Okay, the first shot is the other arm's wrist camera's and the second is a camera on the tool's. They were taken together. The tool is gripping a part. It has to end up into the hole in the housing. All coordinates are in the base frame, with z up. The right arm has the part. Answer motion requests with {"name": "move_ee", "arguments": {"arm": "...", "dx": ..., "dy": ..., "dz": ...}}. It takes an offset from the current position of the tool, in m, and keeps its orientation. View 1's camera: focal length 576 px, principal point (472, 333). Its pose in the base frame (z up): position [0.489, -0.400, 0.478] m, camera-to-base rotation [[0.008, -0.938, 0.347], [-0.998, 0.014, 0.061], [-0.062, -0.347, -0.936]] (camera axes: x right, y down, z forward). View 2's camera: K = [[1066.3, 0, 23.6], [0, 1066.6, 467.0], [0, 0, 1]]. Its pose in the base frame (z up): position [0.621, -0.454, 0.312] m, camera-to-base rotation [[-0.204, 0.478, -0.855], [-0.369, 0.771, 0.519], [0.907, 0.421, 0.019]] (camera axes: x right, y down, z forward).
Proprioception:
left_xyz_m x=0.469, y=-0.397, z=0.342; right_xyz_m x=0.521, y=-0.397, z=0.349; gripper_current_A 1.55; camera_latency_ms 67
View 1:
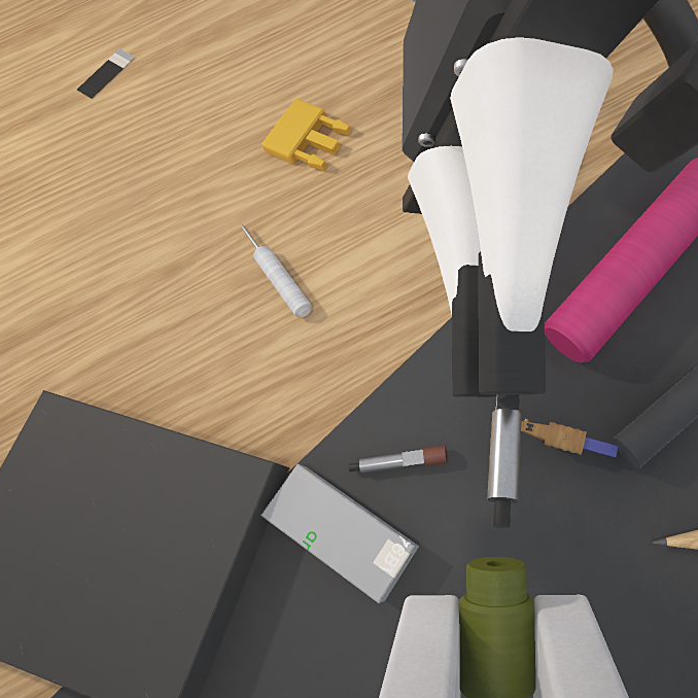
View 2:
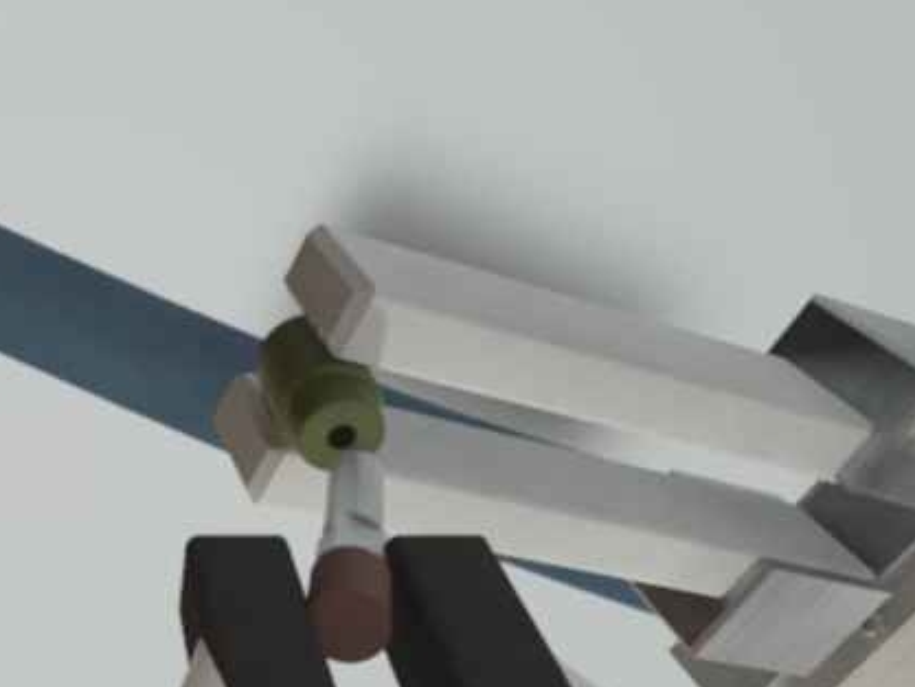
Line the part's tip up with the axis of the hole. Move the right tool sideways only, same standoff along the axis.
{"name": "move_ee", "arguments": {"arm": "right", "dx": 0.000, "dy": 0.001, "dz": 0.000}}
